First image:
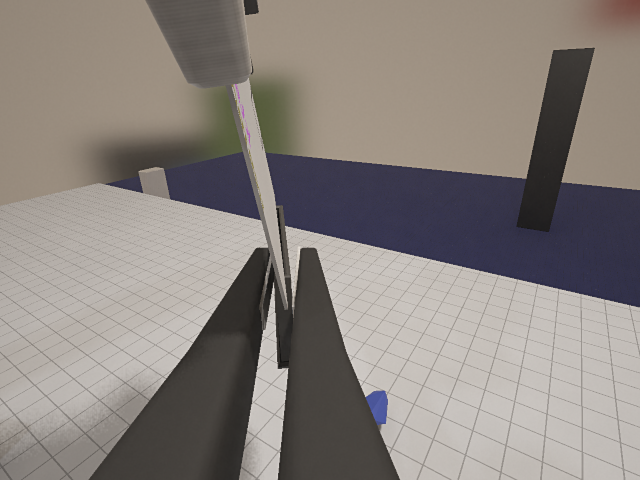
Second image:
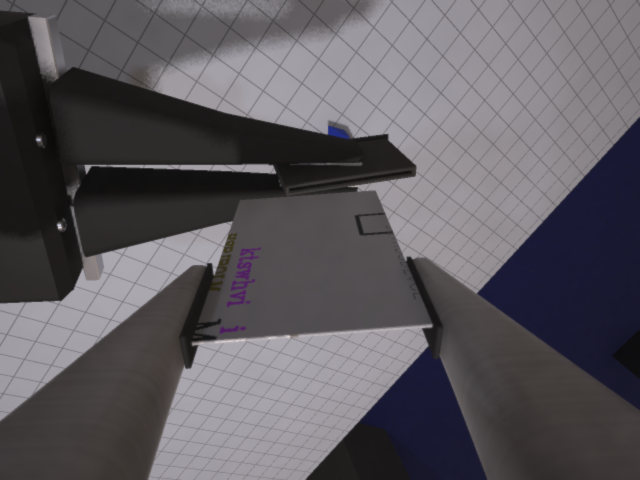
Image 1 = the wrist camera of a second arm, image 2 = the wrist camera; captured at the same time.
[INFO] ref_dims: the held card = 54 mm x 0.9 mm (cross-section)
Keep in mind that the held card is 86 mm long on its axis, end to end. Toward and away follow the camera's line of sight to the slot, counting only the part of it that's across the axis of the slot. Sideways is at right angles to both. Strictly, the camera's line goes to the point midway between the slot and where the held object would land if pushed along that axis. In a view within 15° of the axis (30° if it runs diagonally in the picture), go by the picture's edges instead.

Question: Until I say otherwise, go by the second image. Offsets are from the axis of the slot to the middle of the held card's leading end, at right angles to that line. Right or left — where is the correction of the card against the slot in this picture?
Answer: Right
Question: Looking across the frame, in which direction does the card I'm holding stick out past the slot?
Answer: To the left.
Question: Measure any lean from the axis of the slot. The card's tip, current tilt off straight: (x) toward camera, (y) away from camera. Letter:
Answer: y
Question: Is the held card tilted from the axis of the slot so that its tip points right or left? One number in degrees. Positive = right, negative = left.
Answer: 8
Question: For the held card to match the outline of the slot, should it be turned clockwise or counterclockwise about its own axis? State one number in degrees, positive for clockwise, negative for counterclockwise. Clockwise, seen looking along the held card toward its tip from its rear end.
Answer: 1
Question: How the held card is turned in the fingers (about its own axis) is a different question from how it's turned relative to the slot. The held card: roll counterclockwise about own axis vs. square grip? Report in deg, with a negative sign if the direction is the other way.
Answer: 3
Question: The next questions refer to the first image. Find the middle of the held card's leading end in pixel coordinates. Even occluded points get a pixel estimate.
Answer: (278, 242)
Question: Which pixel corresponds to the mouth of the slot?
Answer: (279, 234)
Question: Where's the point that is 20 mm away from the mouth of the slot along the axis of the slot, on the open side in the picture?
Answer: (275, 183)
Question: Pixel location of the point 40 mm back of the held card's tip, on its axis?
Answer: (249, 119)
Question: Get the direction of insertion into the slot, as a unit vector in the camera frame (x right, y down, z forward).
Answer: [0.01, 0.88, 0.47]
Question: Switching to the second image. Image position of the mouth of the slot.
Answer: (353, 181)
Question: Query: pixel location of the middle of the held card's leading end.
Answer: (307, 196)
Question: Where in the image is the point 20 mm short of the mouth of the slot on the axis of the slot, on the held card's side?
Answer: (369, 202)
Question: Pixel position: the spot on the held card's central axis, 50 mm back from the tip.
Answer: (309, 257)
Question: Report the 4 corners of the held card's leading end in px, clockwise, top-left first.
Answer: (243, 199), (371, 190), (371, 192), (243, 201)
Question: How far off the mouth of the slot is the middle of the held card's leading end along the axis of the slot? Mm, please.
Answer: 8 mm
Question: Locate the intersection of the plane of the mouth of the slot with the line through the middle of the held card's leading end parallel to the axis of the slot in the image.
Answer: (303, 187)
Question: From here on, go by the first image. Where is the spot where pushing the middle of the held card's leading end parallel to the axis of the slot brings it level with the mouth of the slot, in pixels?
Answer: (280, 264)
